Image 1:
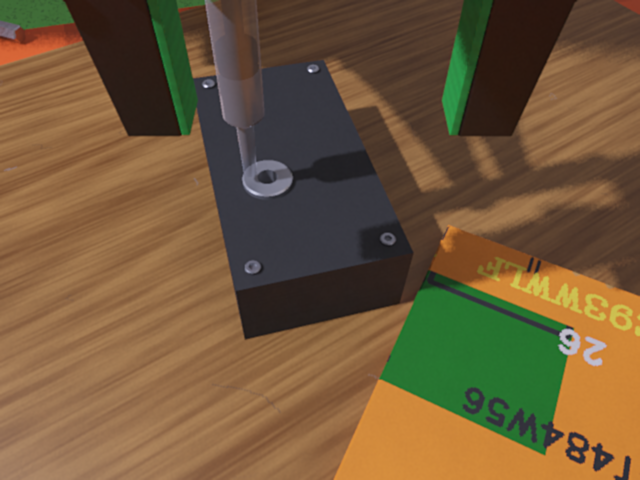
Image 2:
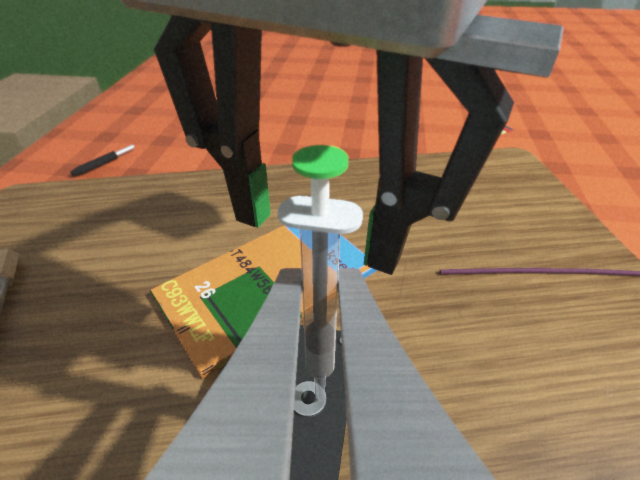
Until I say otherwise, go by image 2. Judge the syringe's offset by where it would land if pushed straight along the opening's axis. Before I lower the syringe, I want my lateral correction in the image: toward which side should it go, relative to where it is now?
The left.
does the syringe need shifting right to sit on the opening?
no
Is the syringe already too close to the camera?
Yes
